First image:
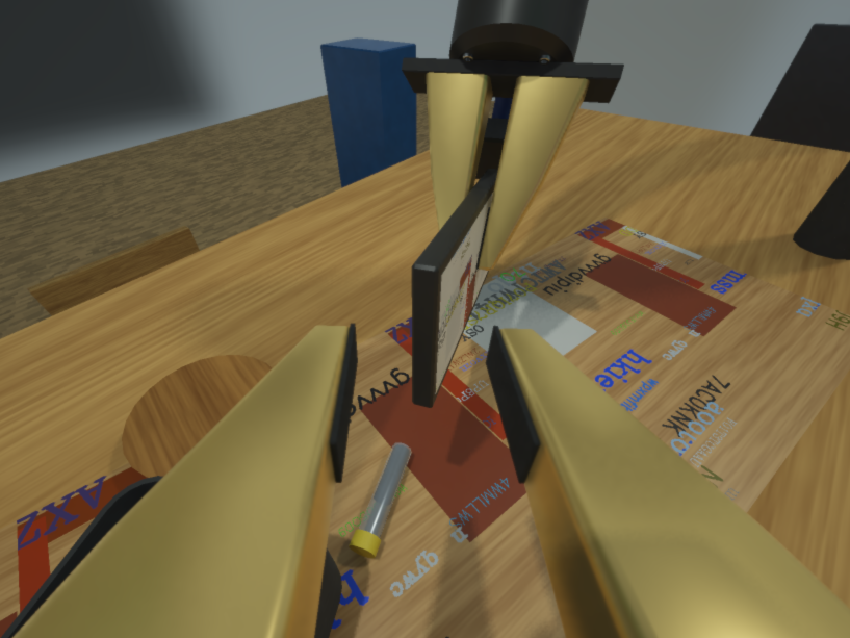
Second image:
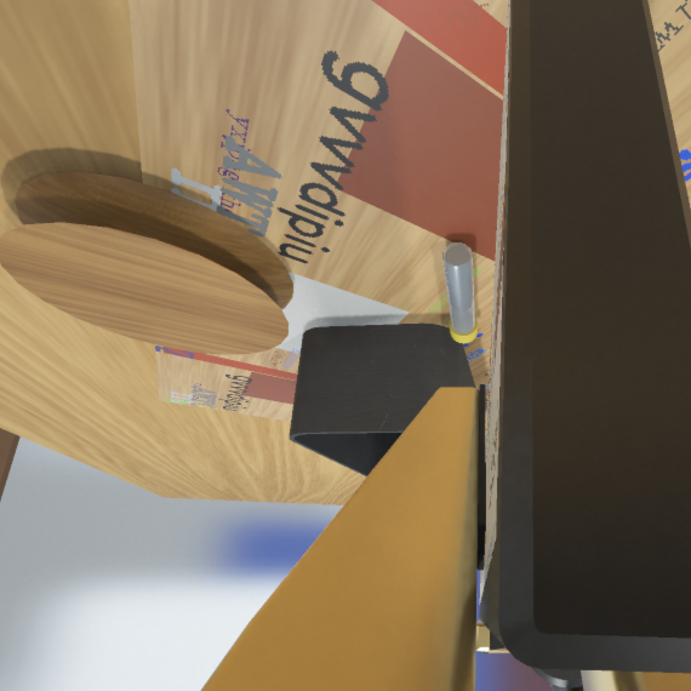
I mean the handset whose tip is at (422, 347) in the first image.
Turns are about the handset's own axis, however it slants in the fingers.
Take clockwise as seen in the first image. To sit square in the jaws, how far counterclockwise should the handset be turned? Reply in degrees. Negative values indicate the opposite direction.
-1.7

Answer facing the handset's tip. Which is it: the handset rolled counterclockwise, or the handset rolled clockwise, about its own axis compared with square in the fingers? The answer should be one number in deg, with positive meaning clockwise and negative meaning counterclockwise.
-1.7

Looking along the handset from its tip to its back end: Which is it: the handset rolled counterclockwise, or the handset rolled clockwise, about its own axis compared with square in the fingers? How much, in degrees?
counterclockwise, 1.7°

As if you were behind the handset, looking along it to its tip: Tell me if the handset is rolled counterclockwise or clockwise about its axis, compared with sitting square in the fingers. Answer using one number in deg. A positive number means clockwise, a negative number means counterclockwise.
1.7
